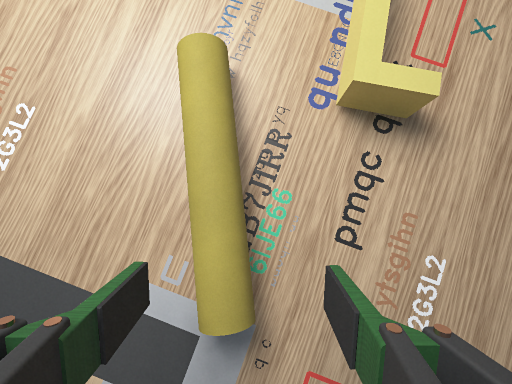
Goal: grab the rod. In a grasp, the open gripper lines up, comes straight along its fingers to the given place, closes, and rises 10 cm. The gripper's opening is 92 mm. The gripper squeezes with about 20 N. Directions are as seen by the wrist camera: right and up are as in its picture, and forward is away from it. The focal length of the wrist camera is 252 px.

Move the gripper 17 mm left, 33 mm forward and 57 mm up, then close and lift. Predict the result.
It's held firmly, and lifts cleanly.

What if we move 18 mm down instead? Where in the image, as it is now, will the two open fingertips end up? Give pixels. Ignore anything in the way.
(149, 317) and (324, 321)

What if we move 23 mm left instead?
(105, 283) and (280, 286)

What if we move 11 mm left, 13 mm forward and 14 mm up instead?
(140, 250) and (299, 252)

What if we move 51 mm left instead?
(51, 283) and (226, 286)

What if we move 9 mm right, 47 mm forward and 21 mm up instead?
(190, 229) and (318, 232)

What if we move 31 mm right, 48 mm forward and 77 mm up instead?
(220, 151) and (349, 153)

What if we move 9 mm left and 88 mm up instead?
(133, 115) and (308, 118)
